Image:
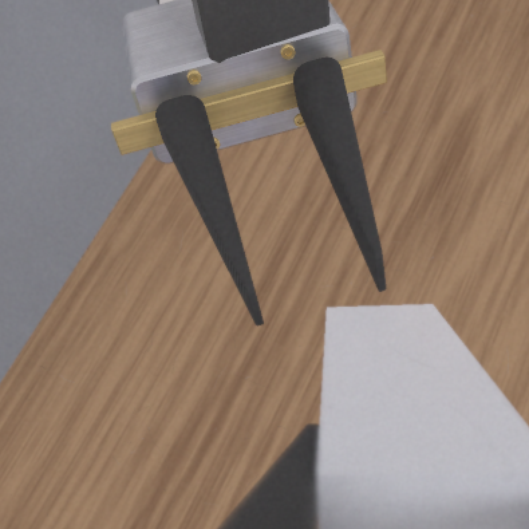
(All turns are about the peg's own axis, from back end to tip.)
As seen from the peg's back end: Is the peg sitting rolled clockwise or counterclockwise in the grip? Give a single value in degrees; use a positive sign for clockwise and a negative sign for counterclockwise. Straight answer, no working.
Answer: -4
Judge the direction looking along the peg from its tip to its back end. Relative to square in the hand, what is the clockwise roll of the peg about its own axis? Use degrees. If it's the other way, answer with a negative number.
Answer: 4
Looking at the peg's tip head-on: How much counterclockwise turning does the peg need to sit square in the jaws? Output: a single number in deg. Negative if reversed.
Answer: 4
